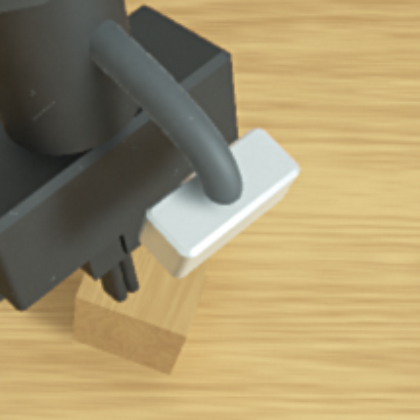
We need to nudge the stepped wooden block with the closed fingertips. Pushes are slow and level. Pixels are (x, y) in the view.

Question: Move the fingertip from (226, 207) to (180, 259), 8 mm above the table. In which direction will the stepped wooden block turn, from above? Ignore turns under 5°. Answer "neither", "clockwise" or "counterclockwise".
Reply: neither
